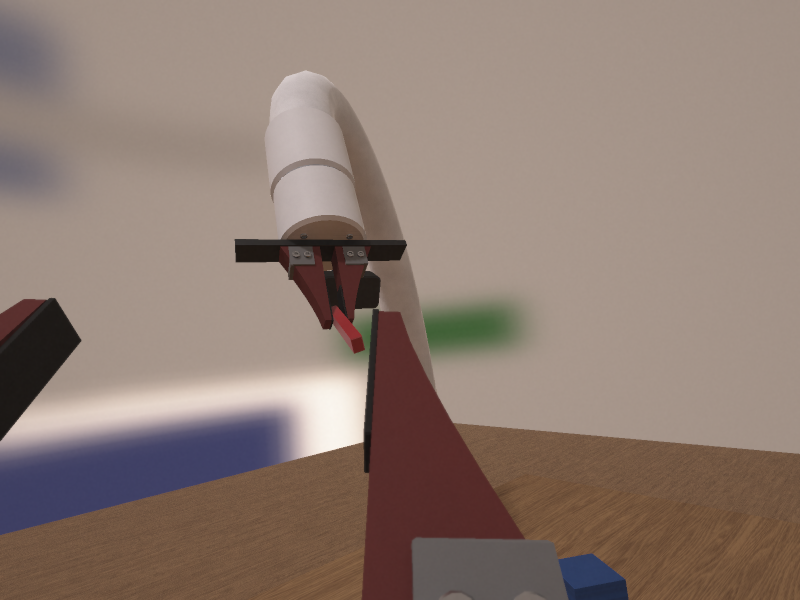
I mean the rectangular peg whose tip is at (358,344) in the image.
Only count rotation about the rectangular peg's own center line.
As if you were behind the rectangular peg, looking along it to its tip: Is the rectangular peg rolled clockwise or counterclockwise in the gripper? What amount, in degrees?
clockwise, 15 deg
